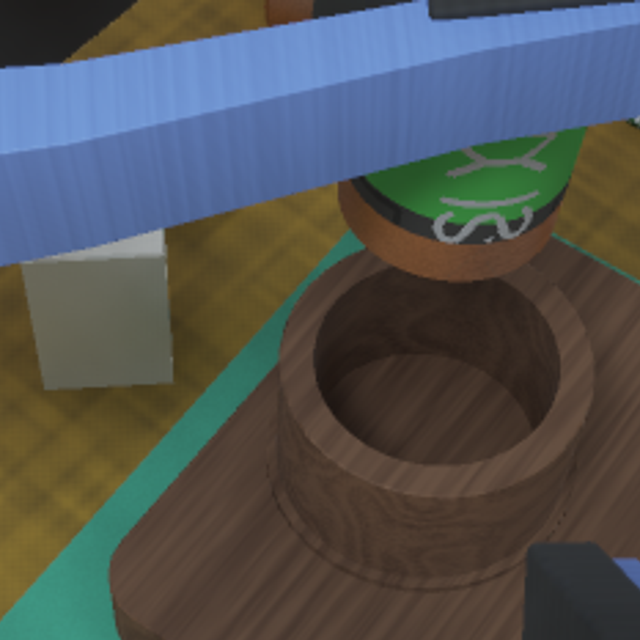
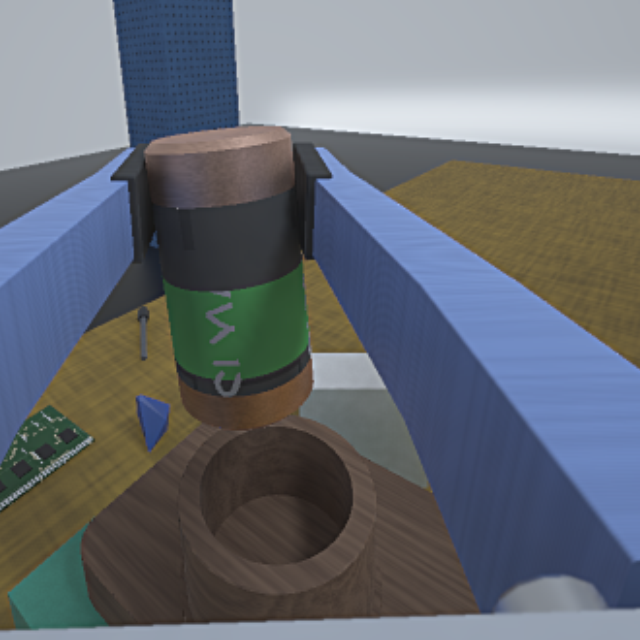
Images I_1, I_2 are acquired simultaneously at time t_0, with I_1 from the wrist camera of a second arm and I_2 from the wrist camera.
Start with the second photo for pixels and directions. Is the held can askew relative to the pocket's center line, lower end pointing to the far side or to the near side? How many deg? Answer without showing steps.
near side, 4 degrees
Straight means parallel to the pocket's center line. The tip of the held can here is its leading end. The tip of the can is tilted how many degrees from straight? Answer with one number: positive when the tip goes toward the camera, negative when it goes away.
+4°
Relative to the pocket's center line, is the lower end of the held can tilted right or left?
right
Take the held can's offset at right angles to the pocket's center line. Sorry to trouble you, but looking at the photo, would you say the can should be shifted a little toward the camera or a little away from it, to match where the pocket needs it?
away
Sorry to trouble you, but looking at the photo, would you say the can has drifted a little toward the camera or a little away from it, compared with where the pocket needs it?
toward
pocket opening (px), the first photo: (436, 360)
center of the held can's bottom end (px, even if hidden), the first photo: (445, 205)
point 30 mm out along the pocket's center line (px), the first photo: (455, 252)
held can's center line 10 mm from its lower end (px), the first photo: (456, 159)
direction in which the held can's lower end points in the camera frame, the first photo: [-0.06, 0.48, 0.88]
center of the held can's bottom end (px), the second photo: (247, 388)
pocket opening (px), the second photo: (275, 484)
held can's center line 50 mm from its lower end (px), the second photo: (226, 209)
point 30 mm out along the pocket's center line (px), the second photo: (271, 397)
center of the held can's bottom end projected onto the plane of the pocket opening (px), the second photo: (254, 490)
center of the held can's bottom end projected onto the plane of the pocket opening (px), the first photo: (424, 332)
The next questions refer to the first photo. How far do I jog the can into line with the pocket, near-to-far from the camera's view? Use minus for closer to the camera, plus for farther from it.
-5.6 mm
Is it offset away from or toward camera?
Away
